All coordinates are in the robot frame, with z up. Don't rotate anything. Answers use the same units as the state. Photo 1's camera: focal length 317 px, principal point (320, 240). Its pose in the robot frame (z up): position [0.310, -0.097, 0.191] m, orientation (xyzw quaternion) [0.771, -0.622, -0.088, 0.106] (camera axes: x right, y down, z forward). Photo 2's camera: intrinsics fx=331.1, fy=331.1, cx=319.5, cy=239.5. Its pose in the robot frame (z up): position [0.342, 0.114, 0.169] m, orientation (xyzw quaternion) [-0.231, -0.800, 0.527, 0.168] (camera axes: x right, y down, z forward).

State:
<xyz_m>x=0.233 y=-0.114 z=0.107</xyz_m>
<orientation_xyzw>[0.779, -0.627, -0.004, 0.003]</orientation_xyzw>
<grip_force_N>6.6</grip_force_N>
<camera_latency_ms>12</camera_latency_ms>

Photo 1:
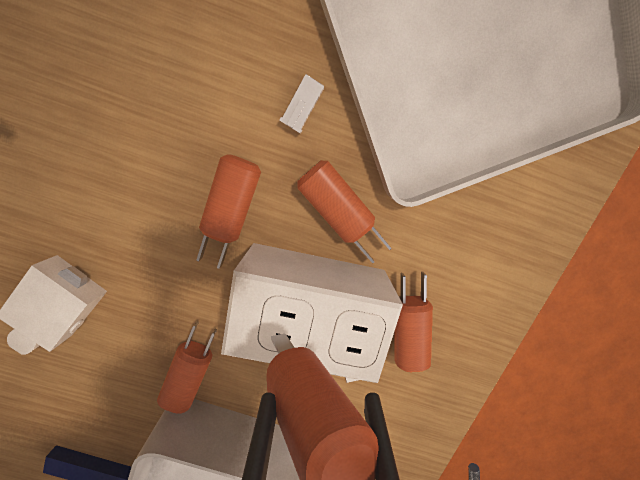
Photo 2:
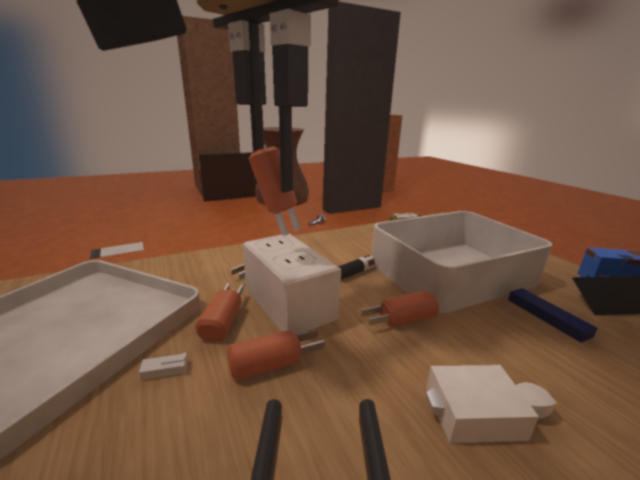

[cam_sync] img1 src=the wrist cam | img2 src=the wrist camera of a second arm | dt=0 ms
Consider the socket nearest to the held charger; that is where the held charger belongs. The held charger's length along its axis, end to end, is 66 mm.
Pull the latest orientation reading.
[0.779, -0.627, -0.004, 0.003]
